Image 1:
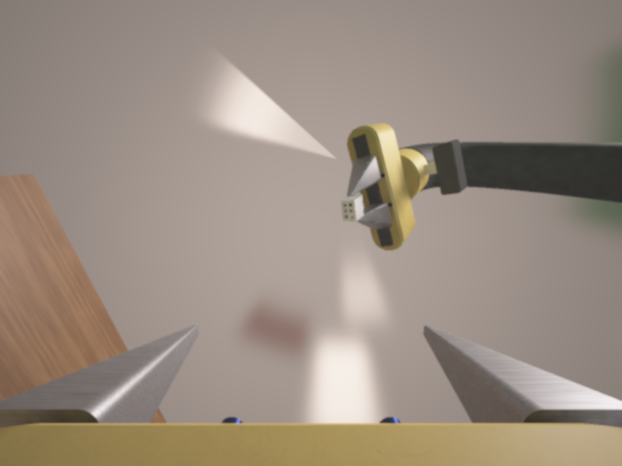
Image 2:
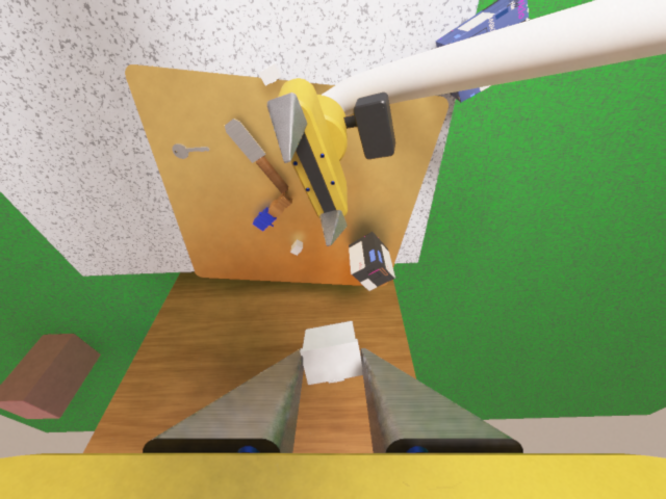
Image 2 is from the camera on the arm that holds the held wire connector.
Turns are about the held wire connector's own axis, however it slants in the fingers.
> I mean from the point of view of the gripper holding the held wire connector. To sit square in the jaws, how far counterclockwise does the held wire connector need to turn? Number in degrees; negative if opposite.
-11
